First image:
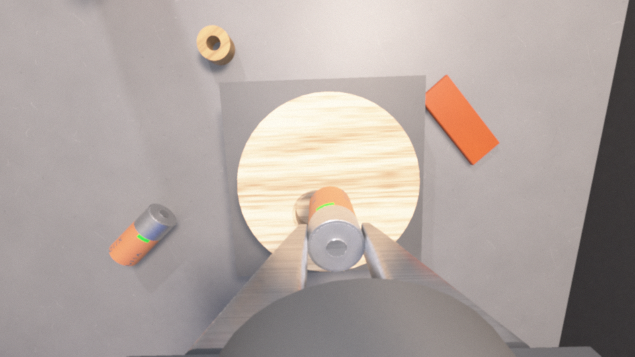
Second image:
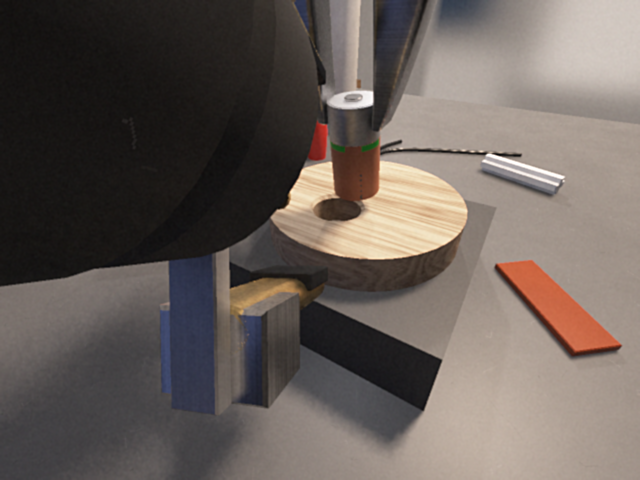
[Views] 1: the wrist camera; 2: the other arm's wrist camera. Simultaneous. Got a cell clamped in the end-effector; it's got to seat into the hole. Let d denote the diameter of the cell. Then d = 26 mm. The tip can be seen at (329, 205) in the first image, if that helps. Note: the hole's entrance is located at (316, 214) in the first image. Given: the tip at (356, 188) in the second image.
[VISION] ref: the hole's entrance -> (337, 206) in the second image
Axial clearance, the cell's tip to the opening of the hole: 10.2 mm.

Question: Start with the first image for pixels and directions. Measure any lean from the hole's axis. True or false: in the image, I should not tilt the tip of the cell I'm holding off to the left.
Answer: False
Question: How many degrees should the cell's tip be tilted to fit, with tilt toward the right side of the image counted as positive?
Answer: -3.2°
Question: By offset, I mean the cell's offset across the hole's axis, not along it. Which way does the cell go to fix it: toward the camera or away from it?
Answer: Away from the camera, 6.4 mm.
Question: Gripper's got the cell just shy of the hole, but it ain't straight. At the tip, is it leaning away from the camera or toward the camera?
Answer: Toward
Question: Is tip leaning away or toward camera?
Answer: toward
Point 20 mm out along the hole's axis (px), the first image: (318, 224)
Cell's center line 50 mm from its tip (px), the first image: (336, 247)
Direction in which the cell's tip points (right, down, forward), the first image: [0.00, -0.27, 0.96]
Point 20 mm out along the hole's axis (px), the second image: (337, 175)
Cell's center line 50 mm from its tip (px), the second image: (353, 99)
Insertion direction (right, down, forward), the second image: [0.01, 0.81, 0.59]
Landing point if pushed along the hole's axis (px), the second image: (355, 204)
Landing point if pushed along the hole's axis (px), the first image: (328, 201)
